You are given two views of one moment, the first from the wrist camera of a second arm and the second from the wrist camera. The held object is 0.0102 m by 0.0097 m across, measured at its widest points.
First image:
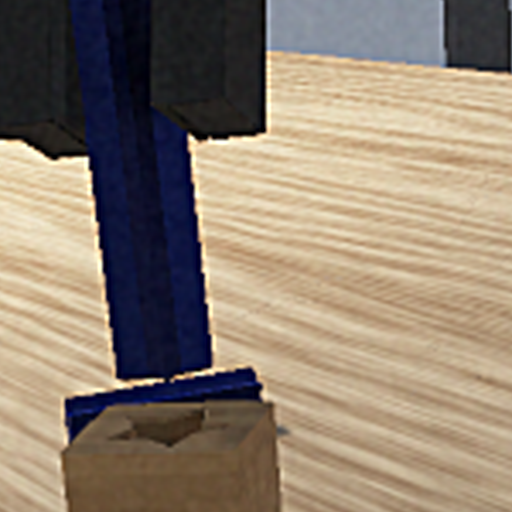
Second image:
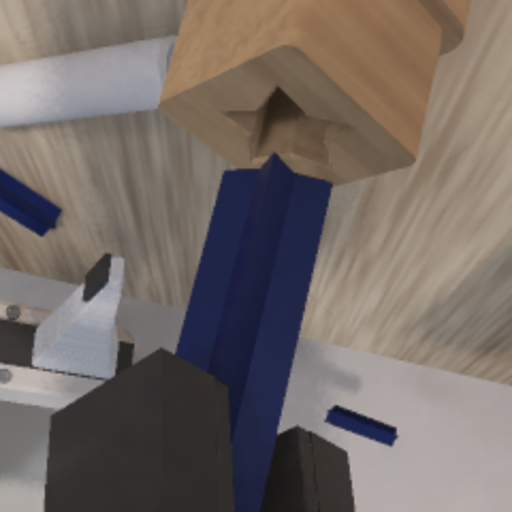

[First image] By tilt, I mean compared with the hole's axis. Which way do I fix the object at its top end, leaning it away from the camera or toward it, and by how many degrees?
Toward the camera, 4°
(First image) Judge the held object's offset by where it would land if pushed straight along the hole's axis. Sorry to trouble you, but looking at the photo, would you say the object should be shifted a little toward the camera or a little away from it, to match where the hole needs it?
toward
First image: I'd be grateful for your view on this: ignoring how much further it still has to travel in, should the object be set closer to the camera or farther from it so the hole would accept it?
closer
